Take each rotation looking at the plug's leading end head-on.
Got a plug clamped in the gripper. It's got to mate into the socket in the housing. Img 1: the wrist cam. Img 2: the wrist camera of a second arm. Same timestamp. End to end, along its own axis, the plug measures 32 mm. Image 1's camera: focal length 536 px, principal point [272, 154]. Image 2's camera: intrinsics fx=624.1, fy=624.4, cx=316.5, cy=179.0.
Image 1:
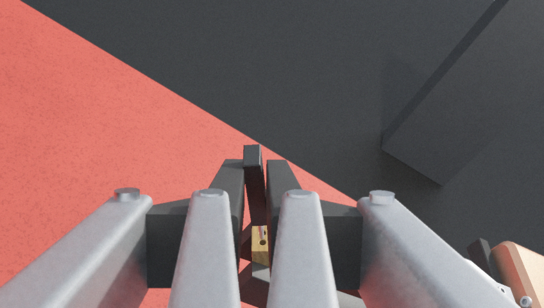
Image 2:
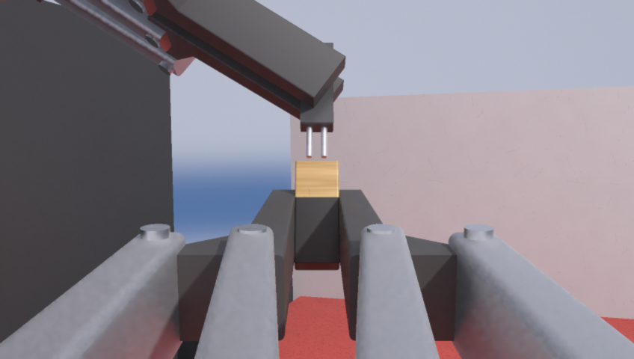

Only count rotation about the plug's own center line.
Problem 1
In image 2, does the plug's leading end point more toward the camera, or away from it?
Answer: Toward
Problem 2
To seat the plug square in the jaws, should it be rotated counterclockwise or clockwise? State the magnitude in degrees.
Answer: 0 deg
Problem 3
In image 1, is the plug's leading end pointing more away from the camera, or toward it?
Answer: Away
